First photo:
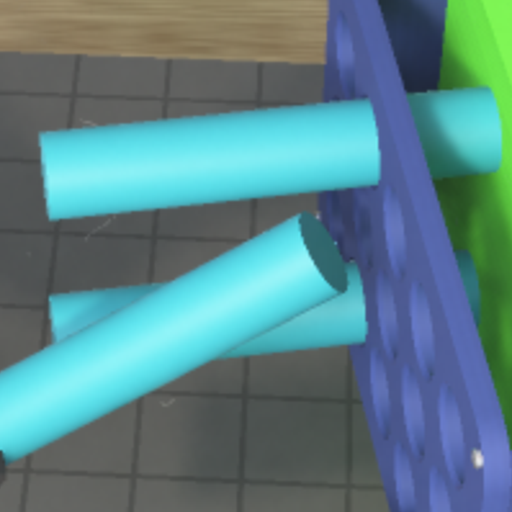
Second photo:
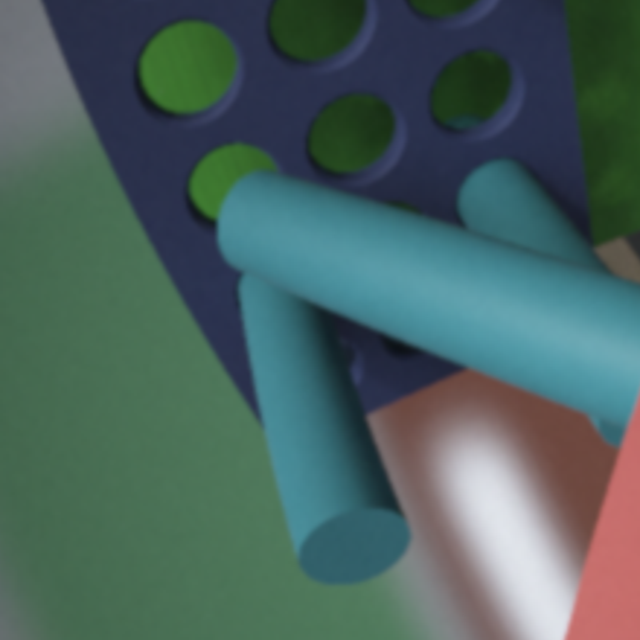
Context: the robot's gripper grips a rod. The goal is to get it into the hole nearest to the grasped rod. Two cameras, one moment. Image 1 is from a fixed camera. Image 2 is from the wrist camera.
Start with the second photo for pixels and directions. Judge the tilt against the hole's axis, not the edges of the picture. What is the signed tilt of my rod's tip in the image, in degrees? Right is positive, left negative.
-34°
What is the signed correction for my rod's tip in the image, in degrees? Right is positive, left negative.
34°
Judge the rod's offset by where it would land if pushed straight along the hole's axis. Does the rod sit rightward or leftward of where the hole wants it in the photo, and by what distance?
Rightward, 4.1 mm
